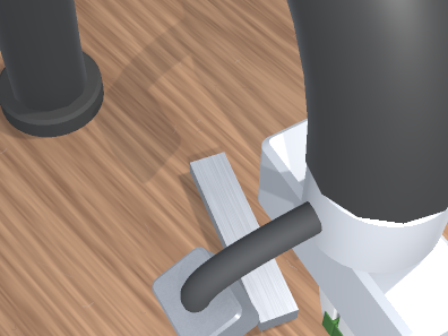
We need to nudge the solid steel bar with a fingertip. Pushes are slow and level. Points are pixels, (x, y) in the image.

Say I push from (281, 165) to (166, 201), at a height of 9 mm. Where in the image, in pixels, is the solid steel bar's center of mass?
(241, 237)

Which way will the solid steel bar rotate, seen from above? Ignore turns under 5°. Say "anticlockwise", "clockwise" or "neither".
anticlockwise
